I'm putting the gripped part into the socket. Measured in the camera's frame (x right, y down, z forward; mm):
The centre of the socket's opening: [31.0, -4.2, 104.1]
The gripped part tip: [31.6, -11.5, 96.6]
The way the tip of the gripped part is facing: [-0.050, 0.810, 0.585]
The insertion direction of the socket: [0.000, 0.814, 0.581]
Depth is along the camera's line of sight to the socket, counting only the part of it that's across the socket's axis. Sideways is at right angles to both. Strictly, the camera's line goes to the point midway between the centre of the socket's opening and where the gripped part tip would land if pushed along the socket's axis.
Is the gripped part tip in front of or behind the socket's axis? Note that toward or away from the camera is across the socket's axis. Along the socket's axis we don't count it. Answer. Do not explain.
in front

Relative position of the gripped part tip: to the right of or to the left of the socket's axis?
right

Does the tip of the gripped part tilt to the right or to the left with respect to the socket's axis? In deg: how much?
2.8° left
